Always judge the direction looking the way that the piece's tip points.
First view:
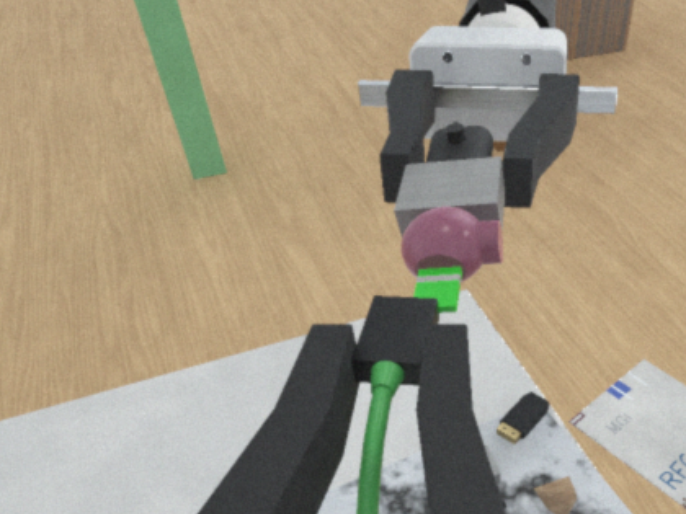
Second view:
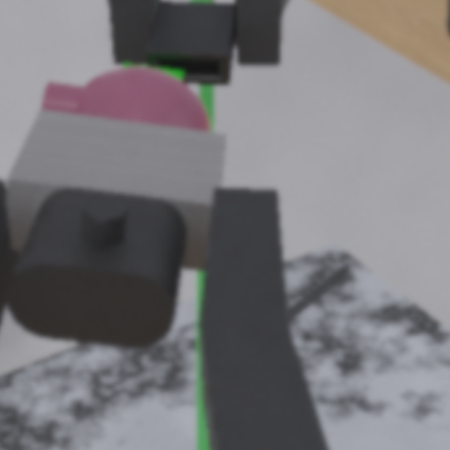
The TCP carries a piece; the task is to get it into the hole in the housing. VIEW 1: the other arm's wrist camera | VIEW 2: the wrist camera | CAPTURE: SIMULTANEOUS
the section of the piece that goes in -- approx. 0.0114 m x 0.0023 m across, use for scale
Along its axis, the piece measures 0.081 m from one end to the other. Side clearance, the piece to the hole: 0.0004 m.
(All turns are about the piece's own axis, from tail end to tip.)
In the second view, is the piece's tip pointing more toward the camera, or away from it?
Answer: Away

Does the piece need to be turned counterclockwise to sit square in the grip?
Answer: Yes
